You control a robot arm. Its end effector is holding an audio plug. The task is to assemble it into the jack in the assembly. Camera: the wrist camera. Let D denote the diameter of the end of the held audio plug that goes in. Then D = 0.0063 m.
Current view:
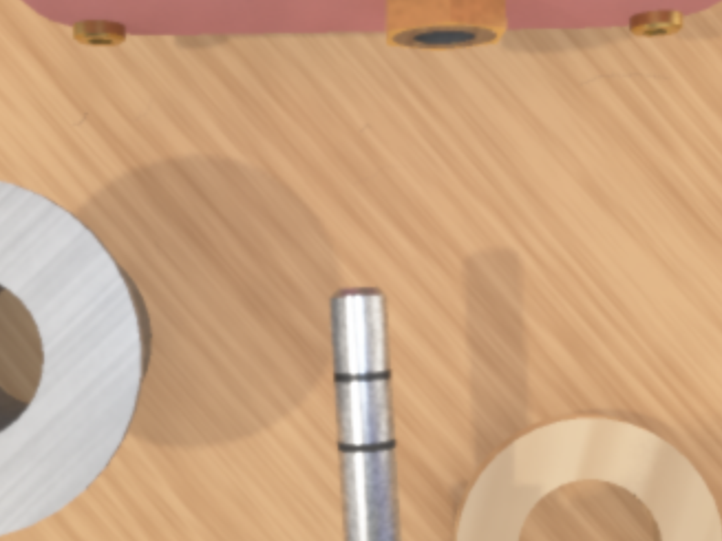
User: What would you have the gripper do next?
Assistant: Tilt the audio plug's tail end 2° to the left, pivoting on its tip. Shift the audio plug 0.99 cm to the right. Then guide it straight in.
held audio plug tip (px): [357, 287]
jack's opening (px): [444, 37]
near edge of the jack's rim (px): [445, 30]
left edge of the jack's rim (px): [412, 38]
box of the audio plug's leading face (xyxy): [337, 286, 377, 288]
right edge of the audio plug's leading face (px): [377, 286]
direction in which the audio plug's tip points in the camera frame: [-0.06, -1.00, 0.00]
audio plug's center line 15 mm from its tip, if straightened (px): [359, 425]
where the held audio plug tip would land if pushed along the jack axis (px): [353, 40]
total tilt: 2°
